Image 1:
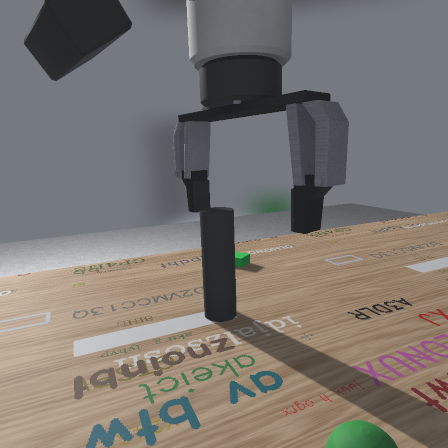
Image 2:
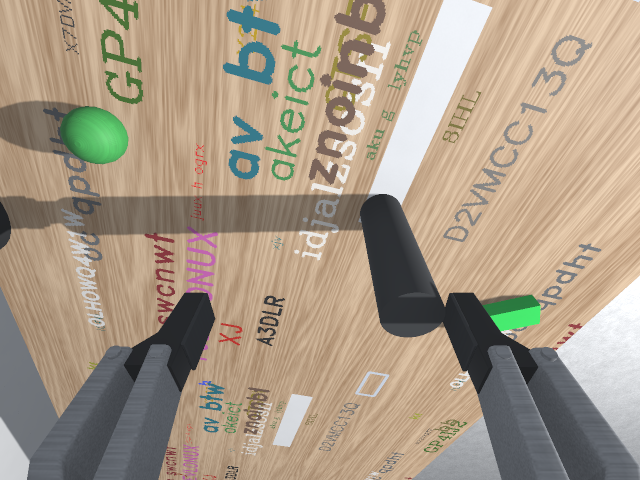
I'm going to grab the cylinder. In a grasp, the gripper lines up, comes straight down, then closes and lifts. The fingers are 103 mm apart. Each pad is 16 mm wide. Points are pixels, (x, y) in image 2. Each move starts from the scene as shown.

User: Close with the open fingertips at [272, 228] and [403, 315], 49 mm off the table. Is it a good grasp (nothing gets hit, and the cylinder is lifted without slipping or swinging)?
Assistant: No

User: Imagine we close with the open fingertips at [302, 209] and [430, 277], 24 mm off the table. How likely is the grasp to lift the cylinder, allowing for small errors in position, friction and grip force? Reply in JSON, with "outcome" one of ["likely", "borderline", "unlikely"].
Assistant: {"outcome": "borderline"}

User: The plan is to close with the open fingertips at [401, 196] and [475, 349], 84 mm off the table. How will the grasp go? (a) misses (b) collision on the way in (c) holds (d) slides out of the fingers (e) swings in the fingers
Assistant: d

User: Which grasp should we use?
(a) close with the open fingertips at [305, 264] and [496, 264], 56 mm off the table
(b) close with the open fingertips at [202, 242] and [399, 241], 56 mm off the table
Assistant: (a)

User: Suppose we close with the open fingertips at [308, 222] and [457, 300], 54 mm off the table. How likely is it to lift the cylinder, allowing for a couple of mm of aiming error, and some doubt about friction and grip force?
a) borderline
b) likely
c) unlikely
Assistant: b

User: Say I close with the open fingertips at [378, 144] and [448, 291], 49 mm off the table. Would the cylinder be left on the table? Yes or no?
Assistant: Yes
